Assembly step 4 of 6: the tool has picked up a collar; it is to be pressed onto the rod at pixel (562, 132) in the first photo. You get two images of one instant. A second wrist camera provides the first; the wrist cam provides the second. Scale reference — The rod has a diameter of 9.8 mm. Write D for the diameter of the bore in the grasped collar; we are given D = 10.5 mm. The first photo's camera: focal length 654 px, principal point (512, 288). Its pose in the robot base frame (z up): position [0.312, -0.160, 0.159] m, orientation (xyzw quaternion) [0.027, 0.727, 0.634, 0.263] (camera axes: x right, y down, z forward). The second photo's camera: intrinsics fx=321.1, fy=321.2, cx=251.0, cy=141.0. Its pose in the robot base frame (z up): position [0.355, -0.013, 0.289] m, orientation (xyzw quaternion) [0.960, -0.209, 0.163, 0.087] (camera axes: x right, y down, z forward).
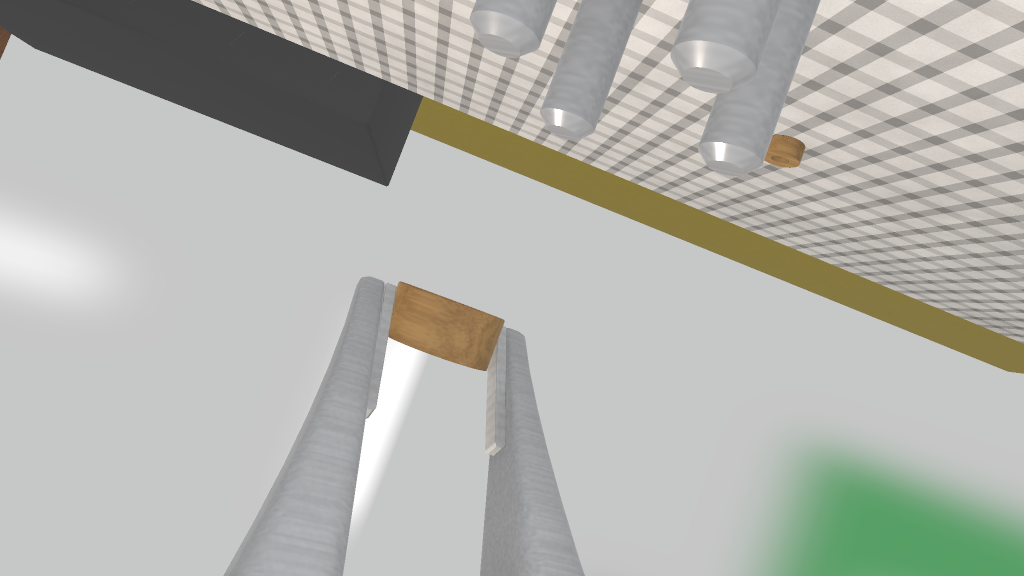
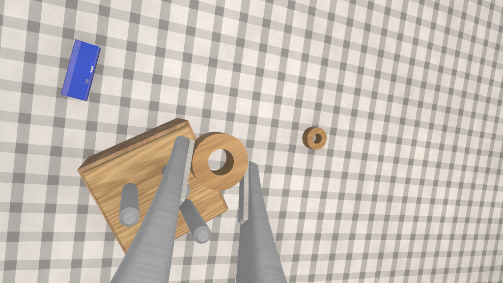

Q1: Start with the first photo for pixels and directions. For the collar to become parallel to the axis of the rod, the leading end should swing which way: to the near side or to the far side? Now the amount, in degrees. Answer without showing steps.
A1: 0°
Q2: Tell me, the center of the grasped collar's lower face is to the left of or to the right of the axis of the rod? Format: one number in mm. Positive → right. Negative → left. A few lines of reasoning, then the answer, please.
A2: Leading end at (452, 300), rod at (562, 132)
Gap along the axis ≈ 32.9 mm
Pushed straight on, it lands at (510, 148)
Its miss has a component of 43.5 px left
Scale that way ≈ 5.38 px/mm
Offset = 43.5 / 5.38 = 8.1 mm
Final answer: -8.1
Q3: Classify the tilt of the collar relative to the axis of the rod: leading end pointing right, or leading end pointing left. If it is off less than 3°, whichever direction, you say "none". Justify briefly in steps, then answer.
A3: Leading end at (452, 300)
10 mm back along its center line: (434, 347)
If it were straight, that would be at (434, 347)
The difference has a component of 0.1 px right
At about 5.04 px/mm, that's 0.1 / 5.04 = 0.0 mm
Its tail end leans asin(0.0 / 10) = 0° that way
Final answer: none
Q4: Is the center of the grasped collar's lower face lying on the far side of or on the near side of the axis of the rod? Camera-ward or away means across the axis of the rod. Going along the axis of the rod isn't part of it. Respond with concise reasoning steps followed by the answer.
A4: The first photo: leading end at (452, 300), rod at (562, 132)
The second photo: leading end at (214, 158), rod at (181, 191)
Let g be the gap along the axis, d the offset away from the first photo's camera, and s the offset to the right in the first photo
s ≈ -8.1 mm
In the first photo it looks 38.0 mm out along the axis: 0.95 g + 0.3 d + 0.01 s = 38.0
In the second photo it looks -4.9 mm out along the axis: 0.28 g - 0.82 d - 0.5 s = -4.9
Solving: g = 33.1 mm, d = 22.2 mm
Final answer: Far side
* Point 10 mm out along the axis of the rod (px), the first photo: (542, 187)
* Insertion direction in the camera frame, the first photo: [0.35, -0.94, 0.06]
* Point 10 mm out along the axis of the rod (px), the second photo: (184, 196)
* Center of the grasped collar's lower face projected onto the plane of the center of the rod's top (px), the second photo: (199, 148)
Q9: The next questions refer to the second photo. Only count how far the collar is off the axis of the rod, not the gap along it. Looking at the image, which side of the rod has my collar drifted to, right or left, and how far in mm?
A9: Right, 9.6 mm
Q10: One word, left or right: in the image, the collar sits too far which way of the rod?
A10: right
